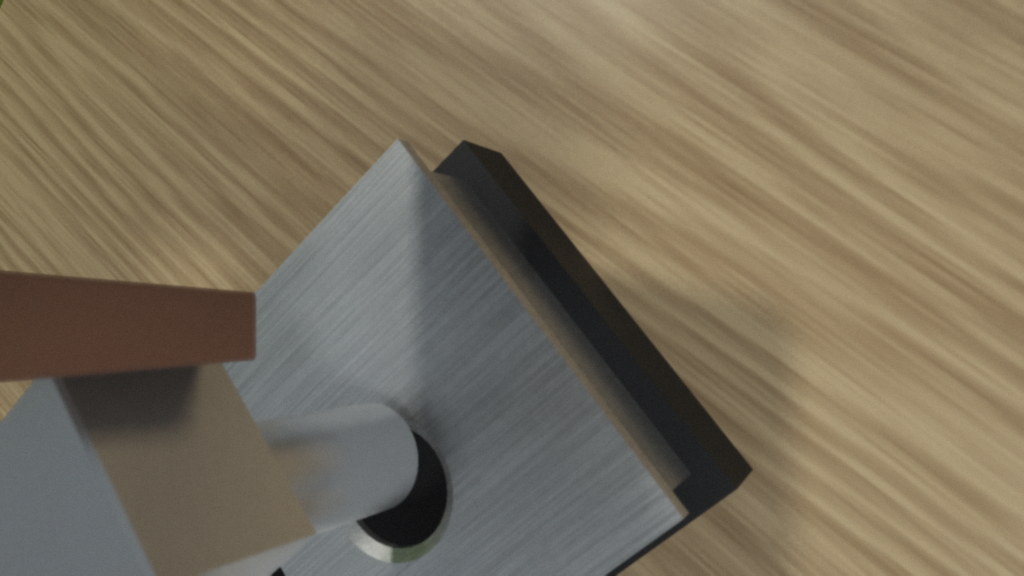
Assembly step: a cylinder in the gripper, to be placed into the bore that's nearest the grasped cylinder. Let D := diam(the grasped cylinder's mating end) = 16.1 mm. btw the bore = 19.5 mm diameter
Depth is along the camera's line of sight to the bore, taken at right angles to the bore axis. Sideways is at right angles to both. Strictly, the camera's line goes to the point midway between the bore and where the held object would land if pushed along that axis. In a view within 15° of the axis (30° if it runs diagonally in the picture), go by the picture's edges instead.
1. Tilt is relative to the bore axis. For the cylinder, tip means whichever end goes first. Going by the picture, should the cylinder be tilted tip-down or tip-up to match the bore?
tip-up
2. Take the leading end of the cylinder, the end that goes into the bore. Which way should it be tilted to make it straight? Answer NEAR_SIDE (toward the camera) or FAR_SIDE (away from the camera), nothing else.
FAR_SIDE
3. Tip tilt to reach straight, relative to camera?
2° away from the camera.
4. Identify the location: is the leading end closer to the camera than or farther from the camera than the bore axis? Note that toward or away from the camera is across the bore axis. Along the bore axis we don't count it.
Closer
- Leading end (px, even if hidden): (382, 454)
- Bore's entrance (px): (388, 488)
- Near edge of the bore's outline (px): (438, 471)
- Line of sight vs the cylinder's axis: 38 degrees
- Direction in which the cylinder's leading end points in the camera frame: [0.47, 0.03, 0.88]
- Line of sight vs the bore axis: 36 degrees
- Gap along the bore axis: 3.1 mm
